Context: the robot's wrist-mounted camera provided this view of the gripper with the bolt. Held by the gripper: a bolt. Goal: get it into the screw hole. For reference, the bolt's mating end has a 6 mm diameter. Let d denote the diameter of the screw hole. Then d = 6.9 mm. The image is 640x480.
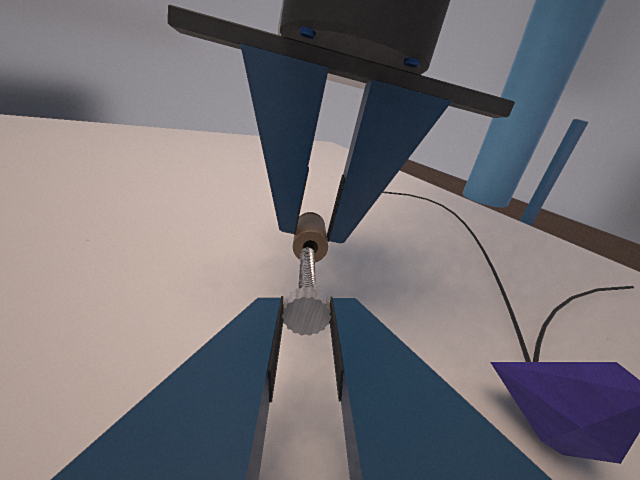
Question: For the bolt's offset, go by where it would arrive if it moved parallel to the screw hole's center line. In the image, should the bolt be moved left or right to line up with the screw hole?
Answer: Right

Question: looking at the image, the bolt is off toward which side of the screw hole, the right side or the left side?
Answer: the left side

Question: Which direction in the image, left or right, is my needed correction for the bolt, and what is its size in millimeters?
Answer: Right, 1.2 mm

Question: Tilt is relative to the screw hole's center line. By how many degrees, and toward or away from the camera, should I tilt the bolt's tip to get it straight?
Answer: 3 degrees, away from the camera.

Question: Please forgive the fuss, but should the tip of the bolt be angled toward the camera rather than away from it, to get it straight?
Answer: No
